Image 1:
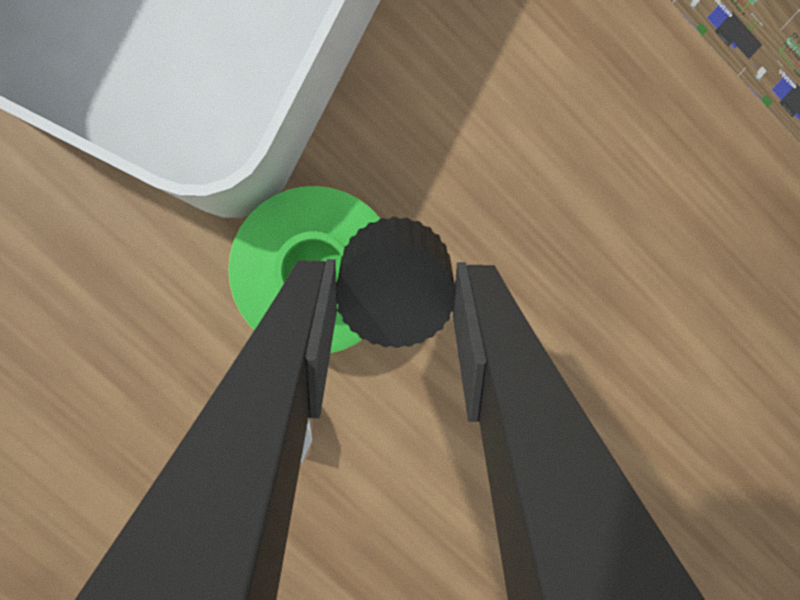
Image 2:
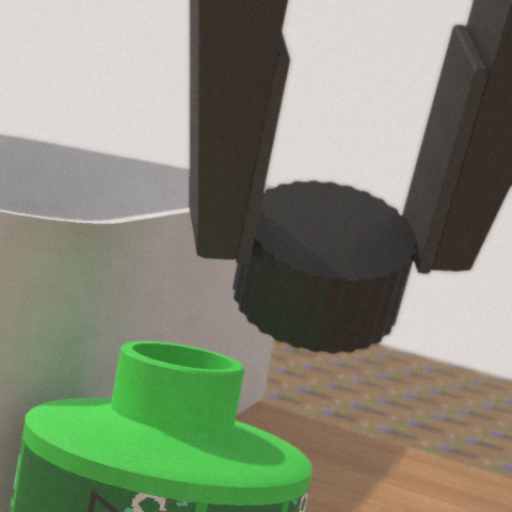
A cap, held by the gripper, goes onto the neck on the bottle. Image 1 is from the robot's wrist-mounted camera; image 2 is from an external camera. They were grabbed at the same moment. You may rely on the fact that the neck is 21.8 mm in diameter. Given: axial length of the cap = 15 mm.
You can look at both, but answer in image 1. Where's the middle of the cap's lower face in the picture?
(395, 268)
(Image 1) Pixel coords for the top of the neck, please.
(313, 270)
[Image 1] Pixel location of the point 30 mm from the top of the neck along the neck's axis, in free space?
(310, 270)
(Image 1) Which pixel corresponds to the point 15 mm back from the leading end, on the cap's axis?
(395, 297)
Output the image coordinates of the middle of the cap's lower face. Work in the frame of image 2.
(314, 300)
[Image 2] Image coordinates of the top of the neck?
(182, 356)
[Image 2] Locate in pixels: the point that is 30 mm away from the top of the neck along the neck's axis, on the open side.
(212, 186)
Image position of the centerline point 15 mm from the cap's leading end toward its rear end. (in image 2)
(331, 230)
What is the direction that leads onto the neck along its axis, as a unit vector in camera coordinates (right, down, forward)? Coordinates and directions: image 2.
[-0.16, 0.98, 0.14]
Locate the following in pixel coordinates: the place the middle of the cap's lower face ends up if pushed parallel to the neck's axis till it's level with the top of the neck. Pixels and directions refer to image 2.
(301, 371)
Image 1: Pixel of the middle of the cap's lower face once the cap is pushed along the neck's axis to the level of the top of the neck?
(390, 268)
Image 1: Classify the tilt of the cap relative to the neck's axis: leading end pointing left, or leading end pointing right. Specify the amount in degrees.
right, 6 deg
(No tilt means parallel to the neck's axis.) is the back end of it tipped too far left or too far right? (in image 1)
left
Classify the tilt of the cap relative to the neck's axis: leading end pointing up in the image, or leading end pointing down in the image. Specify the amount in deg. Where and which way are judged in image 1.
up, 28 deg
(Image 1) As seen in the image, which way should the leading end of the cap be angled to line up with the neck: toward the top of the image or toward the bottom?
bottom
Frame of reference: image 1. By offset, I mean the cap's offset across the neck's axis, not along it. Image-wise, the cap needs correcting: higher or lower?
Lower
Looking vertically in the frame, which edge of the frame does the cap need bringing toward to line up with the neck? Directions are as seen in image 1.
The bottom edge
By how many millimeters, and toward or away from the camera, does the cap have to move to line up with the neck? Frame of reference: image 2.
6 mm toward the camera.
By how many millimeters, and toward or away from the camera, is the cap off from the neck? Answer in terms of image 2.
6 mm away from the camera.
